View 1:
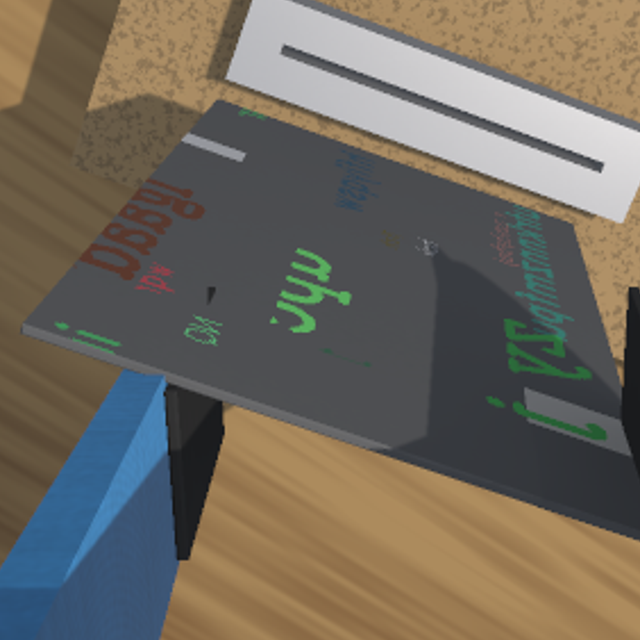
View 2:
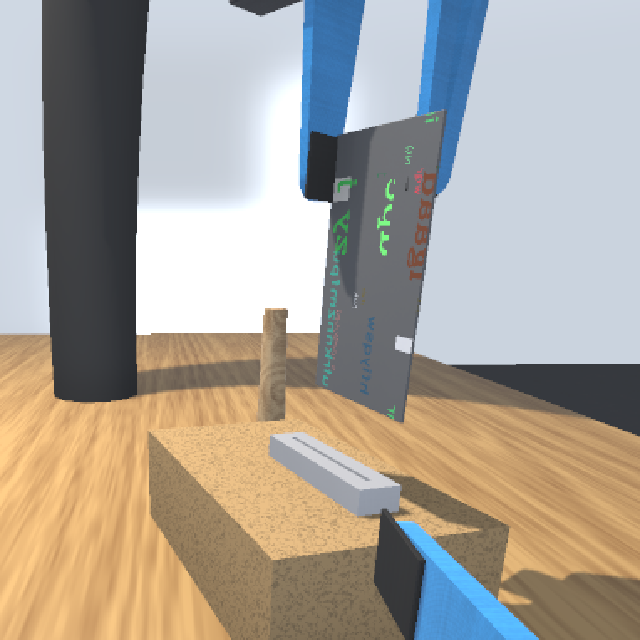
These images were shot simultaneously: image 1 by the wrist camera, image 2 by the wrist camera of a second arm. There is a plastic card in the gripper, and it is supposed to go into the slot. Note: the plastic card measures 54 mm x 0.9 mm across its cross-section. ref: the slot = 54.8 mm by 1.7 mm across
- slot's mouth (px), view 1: (444, 109)
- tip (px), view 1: (396, 164)
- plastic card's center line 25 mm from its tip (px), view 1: (387, 214)
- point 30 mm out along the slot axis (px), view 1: (452, 159)
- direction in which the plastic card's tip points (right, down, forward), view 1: [0.02, -0.28, 0.96]
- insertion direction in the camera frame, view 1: [-0.02, -0.29, 0.96]
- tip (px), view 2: (354, 401)
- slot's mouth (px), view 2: (327, 456)
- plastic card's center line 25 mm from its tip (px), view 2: (362, 329)
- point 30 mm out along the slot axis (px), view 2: (333, 375)
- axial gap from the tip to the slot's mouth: 21.4 mm
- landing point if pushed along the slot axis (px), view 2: (349, 460)
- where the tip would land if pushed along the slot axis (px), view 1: (396, 128)
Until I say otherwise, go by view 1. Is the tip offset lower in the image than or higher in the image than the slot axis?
lower
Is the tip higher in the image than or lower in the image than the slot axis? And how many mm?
3.0 mm lower
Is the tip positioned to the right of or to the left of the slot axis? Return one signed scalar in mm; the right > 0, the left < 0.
-7.7
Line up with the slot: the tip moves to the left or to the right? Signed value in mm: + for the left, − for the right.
-7.7
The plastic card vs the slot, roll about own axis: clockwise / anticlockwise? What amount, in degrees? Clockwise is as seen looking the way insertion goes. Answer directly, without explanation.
1° anticlockwise
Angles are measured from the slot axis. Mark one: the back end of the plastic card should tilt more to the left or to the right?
right
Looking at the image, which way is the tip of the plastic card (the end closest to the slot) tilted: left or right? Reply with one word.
right
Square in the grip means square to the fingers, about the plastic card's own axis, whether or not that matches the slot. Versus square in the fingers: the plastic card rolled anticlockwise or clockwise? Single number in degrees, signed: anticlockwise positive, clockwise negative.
-20
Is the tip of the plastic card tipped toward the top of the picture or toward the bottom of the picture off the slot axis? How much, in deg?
1° down
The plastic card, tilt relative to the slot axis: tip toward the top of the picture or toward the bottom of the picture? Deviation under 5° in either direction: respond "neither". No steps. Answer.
neither
